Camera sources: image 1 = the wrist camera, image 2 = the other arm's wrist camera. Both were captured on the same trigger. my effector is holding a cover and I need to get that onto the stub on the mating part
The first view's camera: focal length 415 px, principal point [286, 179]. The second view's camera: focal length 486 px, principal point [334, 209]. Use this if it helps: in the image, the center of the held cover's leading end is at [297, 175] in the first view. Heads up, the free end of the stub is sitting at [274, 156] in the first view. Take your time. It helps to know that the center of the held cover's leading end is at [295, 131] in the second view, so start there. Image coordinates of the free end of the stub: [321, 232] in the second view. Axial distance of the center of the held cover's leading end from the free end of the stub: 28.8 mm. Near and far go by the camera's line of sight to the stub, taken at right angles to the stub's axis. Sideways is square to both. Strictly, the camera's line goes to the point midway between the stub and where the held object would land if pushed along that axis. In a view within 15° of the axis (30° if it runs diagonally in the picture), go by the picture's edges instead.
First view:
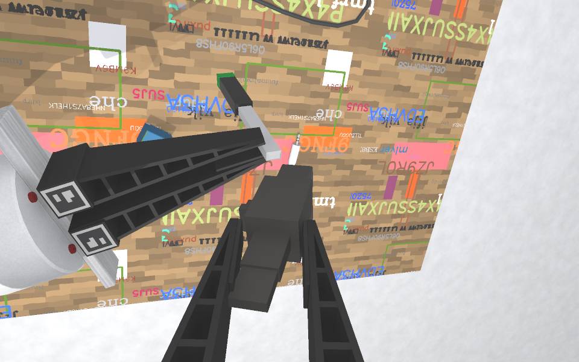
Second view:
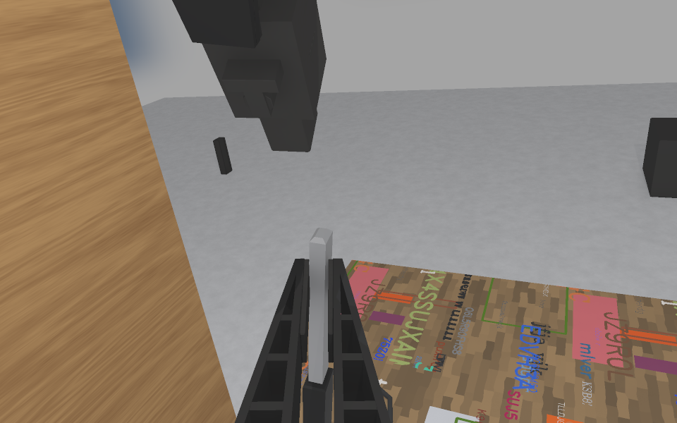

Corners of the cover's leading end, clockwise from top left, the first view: [281, 163], [312, 165], [313, 186], [283, 184]
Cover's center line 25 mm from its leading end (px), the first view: [284, 210]
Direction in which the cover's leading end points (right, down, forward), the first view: [0.22, -0.53, 0.82]
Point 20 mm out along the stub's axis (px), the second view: [322, 167]
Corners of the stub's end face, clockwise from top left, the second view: [319, 227], [327, 228], [322, 238], [314, 236]
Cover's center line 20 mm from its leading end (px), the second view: [278, 74]
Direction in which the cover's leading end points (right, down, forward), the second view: [0.12, 0.49, 0.86]
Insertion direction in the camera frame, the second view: [-0.03, 0.88, 0.48]
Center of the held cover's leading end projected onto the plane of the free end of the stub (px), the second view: [296, 227]
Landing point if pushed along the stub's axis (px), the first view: [275, 142]
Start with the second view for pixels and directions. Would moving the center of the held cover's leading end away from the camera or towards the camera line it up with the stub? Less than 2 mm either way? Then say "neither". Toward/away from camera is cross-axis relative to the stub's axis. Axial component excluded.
Towards
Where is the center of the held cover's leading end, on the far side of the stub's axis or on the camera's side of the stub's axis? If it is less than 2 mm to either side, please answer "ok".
Far side
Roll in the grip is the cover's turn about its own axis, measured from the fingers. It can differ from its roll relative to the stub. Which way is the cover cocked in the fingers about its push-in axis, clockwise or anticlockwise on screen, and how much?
anticlockwise, 4°
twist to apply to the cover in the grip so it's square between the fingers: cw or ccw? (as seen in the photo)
cw
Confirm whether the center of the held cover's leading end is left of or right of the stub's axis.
Left
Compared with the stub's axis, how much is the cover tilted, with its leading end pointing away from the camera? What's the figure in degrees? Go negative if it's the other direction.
31
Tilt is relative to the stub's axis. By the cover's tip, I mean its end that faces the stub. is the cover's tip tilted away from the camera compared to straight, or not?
yes
